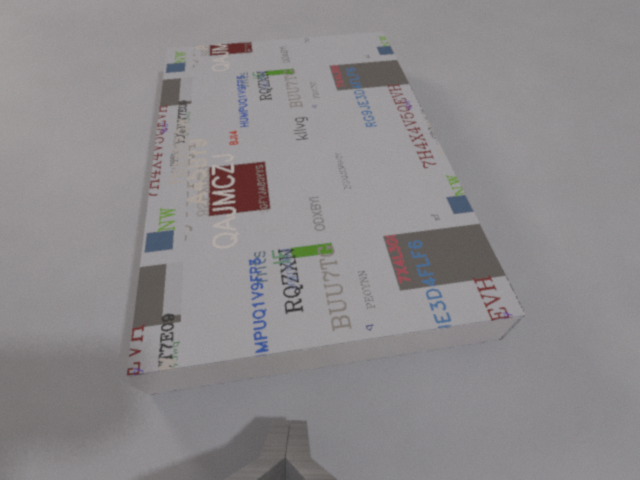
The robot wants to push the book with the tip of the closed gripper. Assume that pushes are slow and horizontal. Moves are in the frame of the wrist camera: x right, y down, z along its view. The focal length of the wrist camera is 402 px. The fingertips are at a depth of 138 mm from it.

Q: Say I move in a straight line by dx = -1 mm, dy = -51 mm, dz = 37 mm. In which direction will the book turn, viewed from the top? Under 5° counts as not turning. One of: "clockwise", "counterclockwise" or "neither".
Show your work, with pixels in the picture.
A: The push goes from [290, 441] to [294, 282].
In the picture, it goes mostly up.
The center of mass is at [298, 162]. Projected to the push's height, it's at [299, 167].
The push's line passes through the center of mass.
Pushing up, through the center of mass, slides it with almost no turn.
Answer: neither
